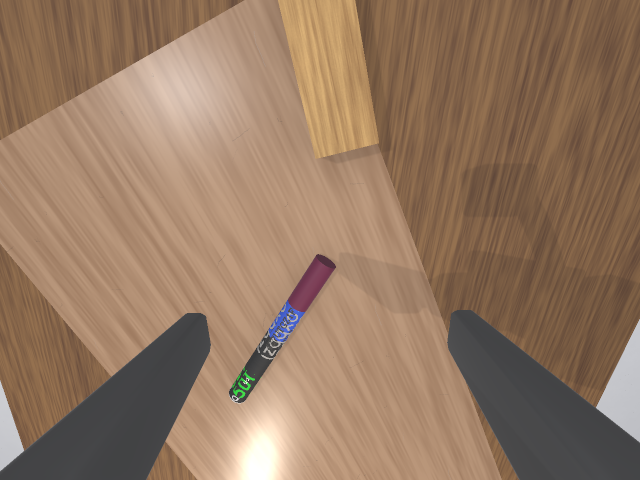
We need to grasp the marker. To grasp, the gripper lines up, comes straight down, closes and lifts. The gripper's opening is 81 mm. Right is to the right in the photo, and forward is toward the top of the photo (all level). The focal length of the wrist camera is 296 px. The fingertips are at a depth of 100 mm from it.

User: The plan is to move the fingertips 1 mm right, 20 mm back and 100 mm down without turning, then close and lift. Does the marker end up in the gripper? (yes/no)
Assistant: no

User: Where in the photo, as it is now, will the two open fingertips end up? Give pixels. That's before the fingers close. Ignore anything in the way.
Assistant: (268, 265) and (387, 264)

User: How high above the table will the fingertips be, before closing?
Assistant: 14 mm

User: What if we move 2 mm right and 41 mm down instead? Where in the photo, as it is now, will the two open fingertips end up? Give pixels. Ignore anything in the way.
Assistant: (246, 277) and (419, 275)
